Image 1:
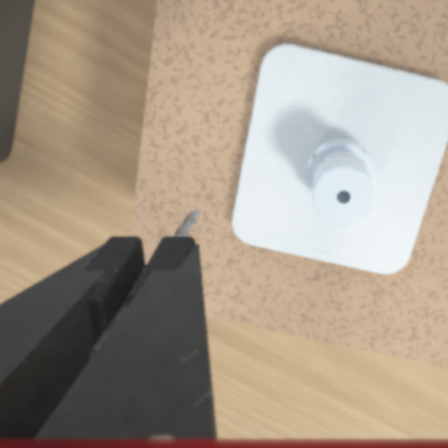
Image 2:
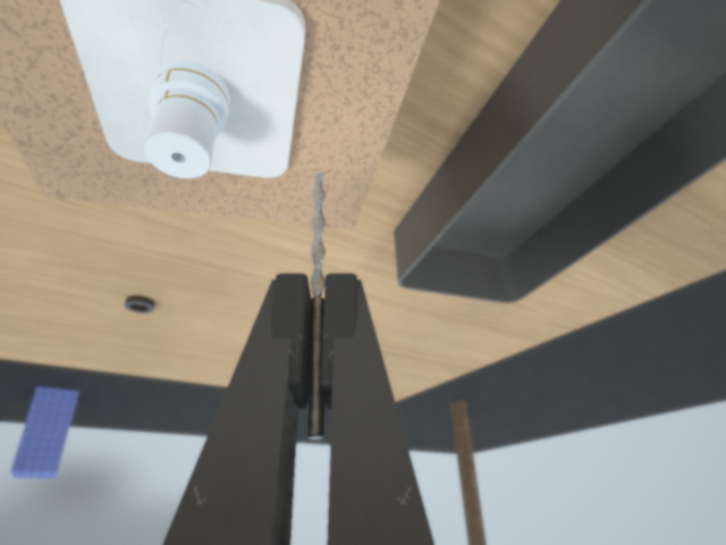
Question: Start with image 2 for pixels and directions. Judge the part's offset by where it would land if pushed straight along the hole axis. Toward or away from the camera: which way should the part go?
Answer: Away from the camera
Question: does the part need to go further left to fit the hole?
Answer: yes
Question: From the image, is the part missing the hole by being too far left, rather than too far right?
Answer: No
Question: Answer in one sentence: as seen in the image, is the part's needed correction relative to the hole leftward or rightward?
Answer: Its needed correction is leftward.
